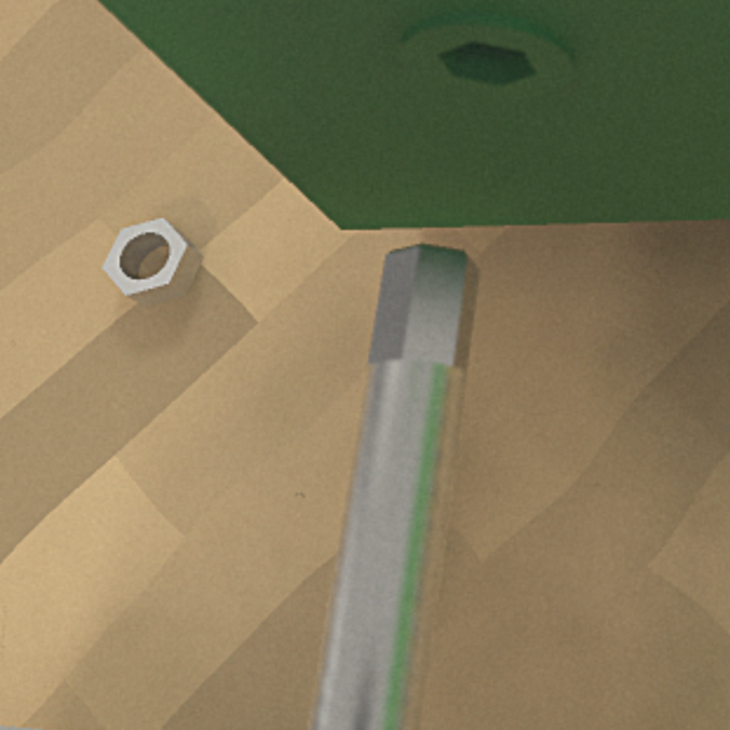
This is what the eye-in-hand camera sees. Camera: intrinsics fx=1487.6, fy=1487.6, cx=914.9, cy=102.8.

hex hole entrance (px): (488, 64)
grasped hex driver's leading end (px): (434, 257)
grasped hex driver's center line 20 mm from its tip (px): (399, 497)
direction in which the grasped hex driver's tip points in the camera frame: [0.00, -0.90, 0.43]
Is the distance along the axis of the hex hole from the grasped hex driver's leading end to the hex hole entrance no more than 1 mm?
no
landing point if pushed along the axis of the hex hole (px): (456, 81)
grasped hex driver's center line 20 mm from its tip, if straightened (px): (404, 497)
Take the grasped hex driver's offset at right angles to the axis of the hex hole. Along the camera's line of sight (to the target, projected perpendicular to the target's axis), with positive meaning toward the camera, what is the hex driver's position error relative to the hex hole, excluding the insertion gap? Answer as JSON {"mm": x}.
{"mm": -4.2}
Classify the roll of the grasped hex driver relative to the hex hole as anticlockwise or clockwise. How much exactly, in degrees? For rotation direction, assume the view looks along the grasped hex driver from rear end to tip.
2° clockwise
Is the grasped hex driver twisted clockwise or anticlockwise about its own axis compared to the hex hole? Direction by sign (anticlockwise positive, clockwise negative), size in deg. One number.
-2
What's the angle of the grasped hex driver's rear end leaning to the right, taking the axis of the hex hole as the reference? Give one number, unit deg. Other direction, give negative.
-1
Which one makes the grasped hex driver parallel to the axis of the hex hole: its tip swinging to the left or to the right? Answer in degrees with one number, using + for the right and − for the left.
-1
